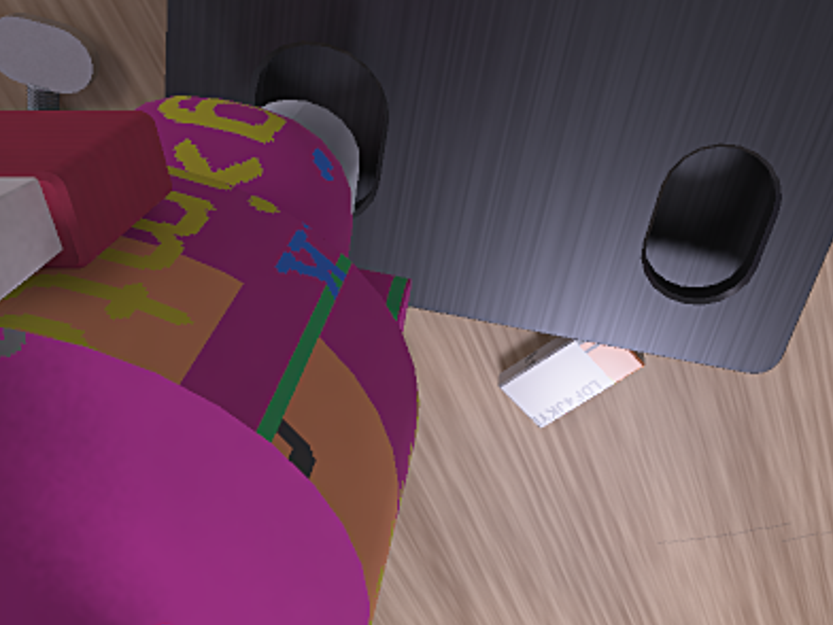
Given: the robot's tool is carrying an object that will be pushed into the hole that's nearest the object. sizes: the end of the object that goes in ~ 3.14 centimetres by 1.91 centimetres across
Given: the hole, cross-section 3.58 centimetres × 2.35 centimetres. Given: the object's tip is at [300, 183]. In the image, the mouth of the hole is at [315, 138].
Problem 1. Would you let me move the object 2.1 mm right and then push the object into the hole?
Not yet. That move goes the wrong way. Shift the object 2.1 mm left. Then slide it straight in.
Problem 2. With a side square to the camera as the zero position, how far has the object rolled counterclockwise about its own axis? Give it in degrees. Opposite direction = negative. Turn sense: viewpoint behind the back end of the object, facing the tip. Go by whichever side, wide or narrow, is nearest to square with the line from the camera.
+22
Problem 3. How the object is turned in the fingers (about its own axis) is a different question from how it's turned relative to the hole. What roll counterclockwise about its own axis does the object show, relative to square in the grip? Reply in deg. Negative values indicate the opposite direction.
-16
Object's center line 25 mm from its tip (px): [254, 252]
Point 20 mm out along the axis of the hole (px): [286, 181]
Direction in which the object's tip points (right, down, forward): [-0.07, -0.50, 0.86]
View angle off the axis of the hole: 26 deg
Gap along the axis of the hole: 19.5 mm
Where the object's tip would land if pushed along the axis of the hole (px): [327, 141]
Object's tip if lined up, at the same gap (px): [287, 180]
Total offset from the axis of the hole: 2.2 mm
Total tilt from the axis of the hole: 0 deg
